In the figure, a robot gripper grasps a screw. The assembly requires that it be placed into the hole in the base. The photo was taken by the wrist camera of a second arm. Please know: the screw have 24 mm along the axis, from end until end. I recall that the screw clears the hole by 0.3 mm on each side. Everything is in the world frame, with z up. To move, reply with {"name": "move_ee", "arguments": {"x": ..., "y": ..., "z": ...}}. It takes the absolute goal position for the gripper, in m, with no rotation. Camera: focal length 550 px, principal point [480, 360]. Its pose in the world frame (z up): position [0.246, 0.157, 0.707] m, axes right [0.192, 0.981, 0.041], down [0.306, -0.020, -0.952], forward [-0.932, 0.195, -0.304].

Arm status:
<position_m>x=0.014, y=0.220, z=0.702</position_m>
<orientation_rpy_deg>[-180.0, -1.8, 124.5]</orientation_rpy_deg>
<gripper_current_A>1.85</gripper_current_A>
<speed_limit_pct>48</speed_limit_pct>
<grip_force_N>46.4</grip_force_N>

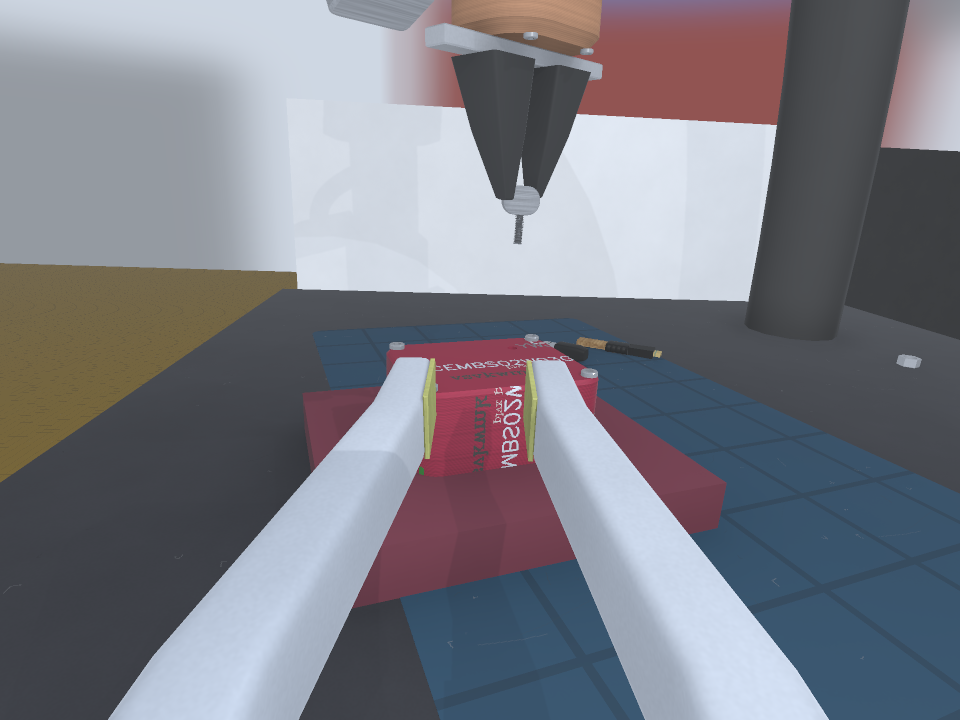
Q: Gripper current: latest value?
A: 1.85 A
